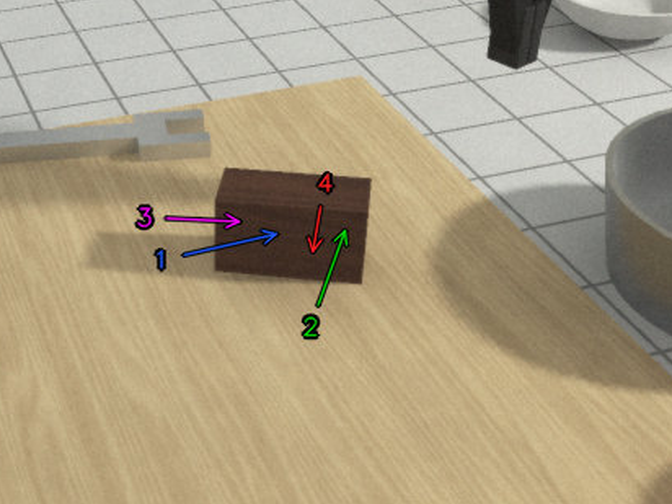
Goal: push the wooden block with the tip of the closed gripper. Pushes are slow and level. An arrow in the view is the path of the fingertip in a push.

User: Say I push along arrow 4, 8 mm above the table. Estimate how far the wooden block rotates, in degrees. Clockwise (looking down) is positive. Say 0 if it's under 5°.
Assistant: 42

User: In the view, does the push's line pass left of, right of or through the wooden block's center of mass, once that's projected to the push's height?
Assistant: Right of it

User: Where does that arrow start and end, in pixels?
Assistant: From (320, 206) to (312, 251)
